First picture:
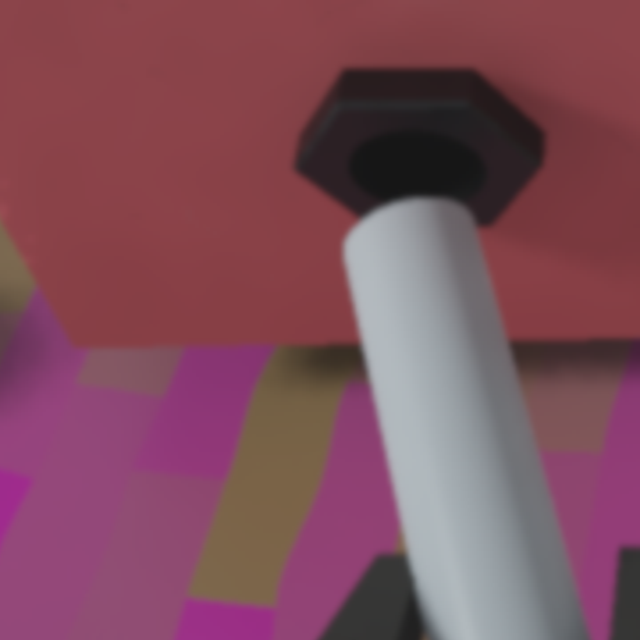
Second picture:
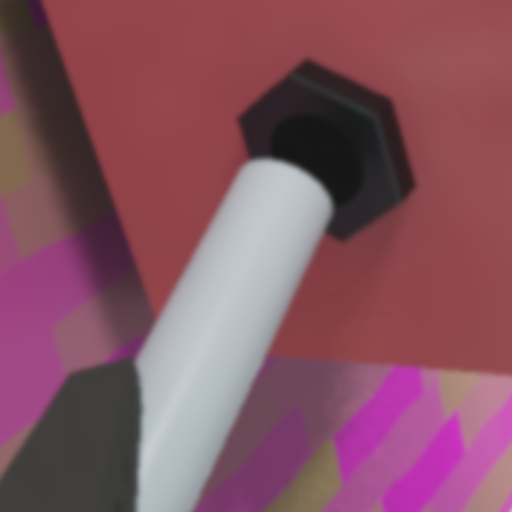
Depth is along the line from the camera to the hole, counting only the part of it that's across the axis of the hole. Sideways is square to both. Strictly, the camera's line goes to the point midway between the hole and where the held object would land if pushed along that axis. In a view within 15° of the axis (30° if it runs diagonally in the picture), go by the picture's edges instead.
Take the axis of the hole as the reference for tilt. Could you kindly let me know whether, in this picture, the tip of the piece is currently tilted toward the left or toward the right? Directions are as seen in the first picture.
The tip is tilted toward the left.

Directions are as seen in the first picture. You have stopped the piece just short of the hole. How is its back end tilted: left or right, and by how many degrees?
Right, 18°
